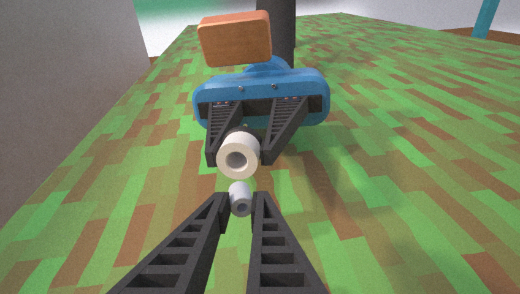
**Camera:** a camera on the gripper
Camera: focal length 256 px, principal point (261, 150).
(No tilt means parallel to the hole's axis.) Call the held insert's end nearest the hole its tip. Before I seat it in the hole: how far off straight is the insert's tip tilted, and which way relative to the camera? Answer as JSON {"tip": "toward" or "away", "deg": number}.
{"tip": "away", "deg": 9}
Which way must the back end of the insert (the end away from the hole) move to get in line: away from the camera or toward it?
Away from the camera
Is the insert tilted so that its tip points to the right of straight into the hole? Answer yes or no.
no
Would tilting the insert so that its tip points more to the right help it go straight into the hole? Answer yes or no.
yes
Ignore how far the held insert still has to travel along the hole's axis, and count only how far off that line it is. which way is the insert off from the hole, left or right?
right
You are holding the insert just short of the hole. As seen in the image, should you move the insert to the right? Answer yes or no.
No
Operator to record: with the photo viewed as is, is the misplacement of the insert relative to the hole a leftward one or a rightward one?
Rightward
